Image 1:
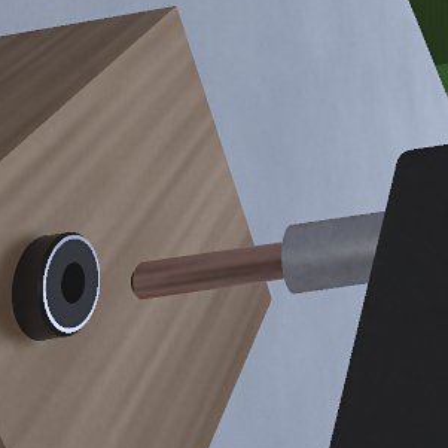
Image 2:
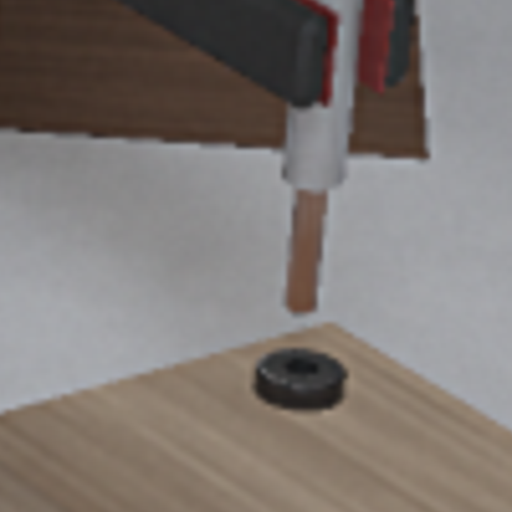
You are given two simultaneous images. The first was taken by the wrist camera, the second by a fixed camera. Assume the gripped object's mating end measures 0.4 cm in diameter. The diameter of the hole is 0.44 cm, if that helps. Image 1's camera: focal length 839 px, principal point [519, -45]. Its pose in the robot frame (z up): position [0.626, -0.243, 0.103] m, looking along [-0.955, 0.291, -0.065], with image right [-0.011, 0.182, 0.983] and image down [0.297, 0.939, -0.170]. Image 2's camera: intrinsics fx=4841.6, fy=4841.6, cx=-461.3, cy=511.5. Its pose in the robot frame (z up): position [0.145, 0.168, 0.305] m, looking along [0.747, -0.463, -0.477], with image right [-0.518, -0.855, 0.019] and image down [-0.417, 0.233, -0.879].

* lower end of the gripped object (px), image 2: [299, 310]
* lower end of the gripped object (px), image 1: [137, 281]
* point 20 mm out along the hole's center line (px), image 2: [316, 218]

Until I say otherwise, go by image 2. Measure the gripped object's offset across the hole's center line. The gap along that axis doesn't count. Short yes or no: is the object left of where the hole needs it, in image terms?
Yes

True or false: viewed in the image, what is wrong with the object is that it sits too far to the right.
False
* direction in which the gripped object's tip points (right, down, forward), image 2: [-0.01, 0.86, 0.51]
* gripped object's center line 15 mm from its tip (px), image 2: [310, 199]

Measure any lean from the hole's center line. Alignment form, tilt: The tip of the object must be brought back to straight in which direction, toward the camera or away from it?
The tip must be brought back 2° toward the camera.

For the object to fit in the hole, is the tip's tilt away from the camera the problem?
Yes
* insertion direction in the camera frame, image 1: [-0.98, 0.17, 0.06]
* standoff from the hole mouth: 7.7 mm
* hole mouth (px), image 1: [73, 282]
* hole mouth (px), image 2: [301, 367]
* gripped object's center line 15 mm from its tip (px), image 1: [266, 262]
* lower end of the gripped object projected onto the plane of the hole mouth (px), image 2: [293, 366]

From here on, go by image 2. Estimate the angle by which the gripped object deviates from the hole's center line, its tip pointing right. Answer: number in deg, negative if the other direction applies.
0
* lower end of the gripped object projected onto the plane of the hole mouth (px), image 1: [72, 291]
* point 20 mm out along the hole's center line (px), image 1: [241, 257]

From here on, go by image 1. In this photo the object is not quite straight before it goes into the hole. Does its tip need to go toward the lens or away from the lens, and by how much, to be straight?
Away from the lens, 2°
